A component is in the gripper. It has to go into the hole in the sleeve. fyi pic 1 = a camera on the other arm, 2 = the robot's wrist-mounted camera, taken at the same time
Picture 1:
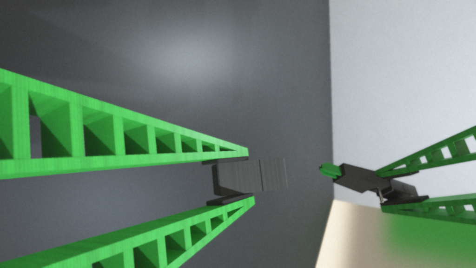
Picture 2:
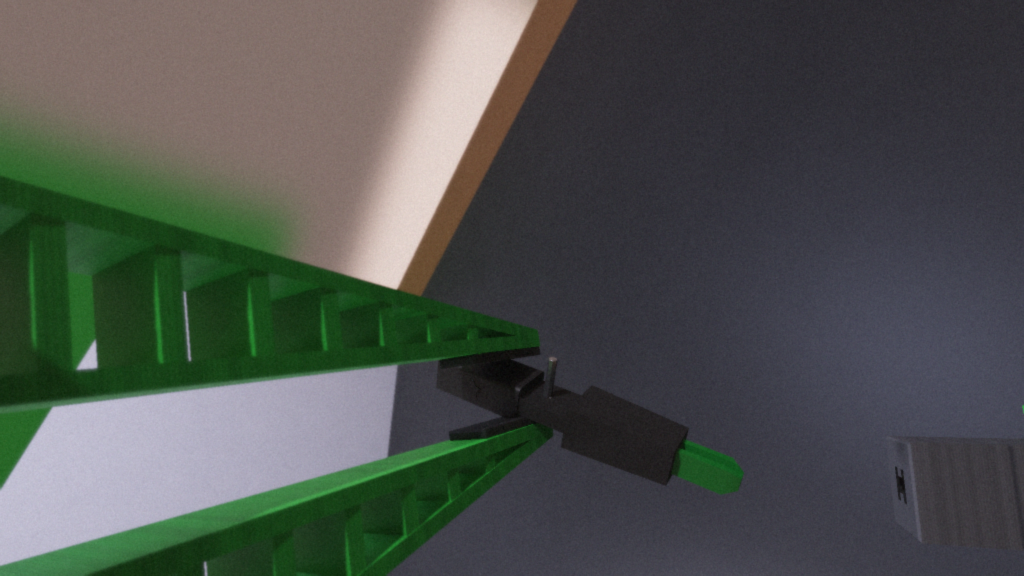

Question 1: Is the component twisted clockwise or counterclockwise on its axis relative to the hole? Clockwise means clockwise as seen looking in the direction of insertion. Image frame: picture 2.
clockwise

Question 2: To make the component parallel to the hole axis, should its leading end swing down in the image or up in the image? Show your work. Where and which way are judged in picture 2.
Leading end at (741, 481)
50 mm back along its center line: (503, 385)
If it were straight, that would be at (481, 469)
The difference has a component of 84.9 px up in the image
At about 4.85 px/mm, that's 84.9 / 4.85 = 17.5 mm
Its back end leans asin(17.5 / 50) = 20° that way, so its leading end points down in the image
So: up

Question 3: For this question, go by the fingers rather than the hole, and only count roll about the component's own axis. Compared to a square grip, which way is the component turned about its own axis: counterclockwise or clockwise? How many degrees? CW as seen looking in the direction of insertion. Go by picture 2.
clockwise, 17°

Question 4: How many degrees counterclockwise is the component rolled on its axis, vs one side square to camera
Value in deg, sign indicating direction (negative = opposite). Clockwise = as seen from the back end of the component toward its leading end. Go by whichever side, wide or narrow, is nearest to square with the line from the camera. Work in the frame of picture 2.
-33
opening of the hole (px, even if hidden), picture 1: (279, 173)
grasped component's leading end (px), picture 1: (320, 167)
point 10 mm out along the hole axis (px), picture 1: (297, 171)
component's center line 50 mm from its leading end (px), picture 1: (391, 189)
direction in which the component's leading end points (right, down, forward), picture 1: [-0.91, -0.30, -0.29]
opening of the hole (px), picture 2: (900, 485)
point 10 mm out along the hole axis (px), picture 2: (831, 481)
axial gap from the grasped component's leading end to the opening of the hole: 24.1 mm
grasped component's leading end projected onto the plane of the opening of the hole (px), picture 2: (899, 489)
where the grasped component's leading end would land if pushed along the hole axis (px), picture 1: (278, 171)

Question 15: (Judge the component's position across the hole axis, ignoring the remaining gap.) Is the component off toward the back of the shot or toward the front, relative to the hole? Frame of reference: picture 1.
Toward the back
